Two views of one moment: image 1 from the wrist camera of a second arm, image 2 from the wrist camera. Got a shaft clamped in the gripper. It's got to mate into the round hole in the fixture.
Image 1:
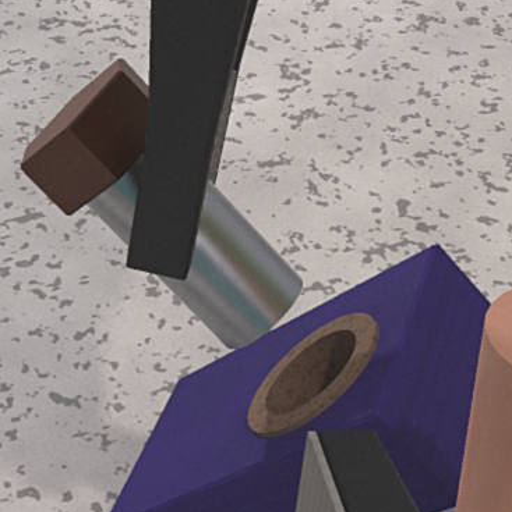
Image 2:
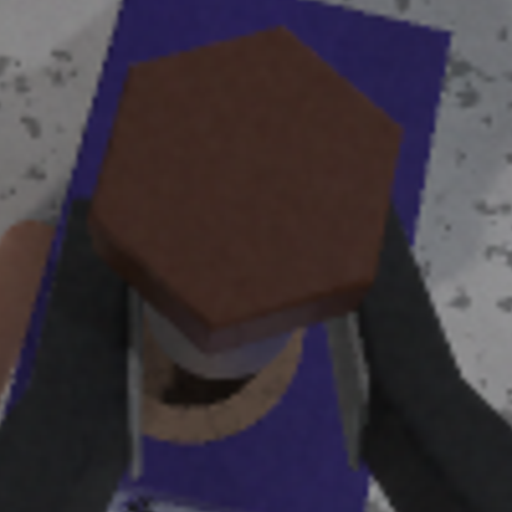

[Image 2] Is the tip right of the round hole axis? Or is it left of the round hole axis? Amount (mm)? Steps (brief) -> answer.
Tip at (222, 302), round hole at (190, 326)
Gap along the axis ≈ 13.2 mm
Pushed straight in, it lands at (218, 324)
Its miss has a component of 28.0 px right
Scale that way ≈ 7.69 px/mm
Offset = 28.0 / 7.69 = 3.6 mm
=> right, 3.6 mm
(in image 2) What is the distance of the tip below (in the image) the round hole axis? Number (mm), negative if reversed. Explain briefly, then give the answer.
Tip at (222, 302), round hole at (190, 326)
Gap along the axis ≈ 13.2 mm
Pushed straight in, it lands at (218, 324)
Its miss has a component of 2.0 px up in the image
Scale that way ≈ 7.62 px/mm
Offset = 2.0 / 7.62 = 0.3 mm
=> -0.3
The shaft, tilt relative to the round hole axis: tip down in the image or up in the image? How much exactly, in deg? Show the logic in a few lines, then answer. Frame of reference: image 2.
Tip at (222, 302)
50 mm back along its center line: (248, 170)
If it were straight, that would be at (250, 171)
The difference has a component of 0.7 px up in the image
At about 11.63 px/mm, that's 0.7 / 11.63 = 0.1 mm
Its back end leans asin(0.1 / 50) = 0° that way
=> 0°
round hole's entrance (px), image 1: (309, 372)
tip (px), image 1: (263, 312)
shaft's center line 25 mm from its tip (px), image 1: (170, 215)
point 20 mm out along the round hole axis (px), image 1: (237, 296)
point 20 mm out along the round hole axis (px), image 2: (193, 291)
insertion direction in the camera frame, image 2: [-0.07, 0.33, 0.94]
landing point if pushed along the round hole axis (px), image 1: (310, 361)
